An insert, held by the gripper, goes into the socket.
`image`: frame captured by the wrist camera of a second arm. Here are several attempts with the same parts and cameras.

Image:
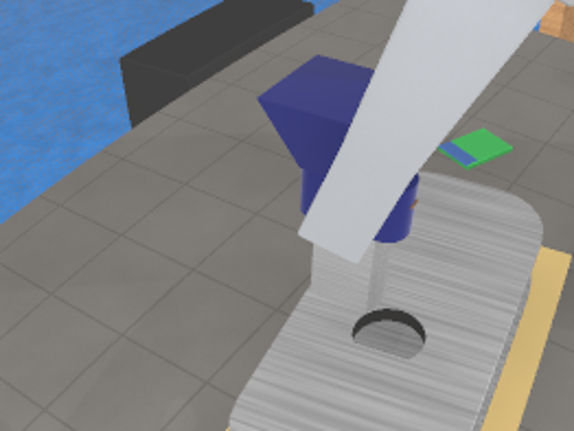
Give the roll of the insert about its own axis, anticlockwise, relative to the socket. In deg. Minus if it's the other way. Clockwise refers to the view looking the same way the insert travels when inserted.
-2.9
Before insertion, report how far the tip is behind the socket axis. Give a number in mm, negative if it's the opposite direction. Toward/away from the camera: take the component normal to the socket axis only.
-5
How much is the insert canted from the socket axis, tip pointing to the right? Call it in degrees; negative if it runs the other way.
-4.0
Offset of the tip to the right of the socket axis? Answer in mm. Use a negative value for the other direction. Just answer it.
-11

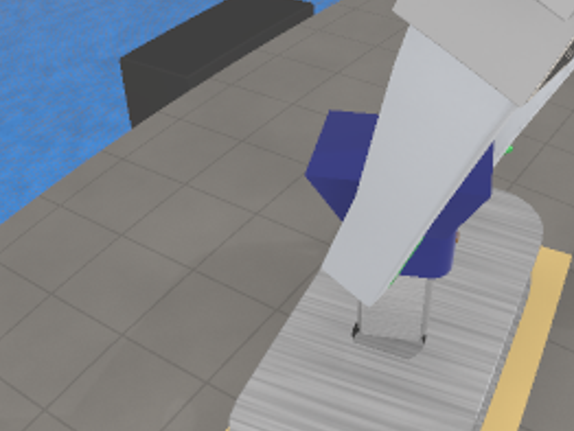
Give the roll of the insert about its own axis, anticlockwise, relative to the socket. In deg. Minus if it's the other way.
13.0
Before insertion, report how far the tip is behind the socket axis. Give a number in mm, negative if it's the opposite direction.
-5
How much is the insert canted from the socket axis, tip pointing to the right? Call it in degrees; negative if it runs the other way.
0.0
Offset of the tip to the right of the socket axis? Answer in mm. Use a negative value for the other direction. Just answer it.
1

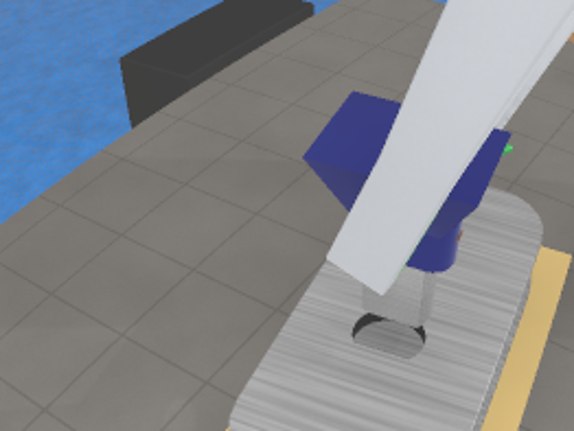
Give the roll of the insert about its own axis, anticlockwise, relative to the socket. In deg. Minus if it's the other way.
-0.3
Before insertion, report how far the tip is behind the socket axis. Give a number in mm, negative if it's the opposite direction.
0
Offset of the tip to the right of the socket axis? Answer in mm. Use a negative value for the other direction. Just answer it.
2

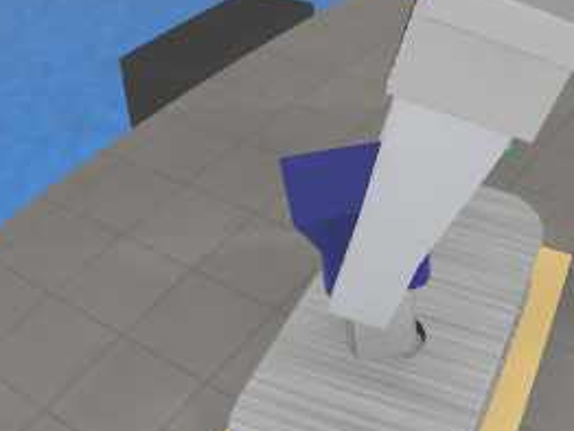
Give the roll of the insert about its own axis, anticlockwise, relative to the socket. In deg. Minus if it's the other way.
33.4
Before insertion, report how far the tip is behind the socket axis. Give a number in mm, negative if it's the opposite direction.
-5
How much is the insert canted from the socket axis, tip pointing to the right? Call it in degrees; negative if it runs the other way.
5.0
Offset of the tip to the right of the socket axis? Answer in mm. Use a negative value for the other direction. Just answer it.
-2
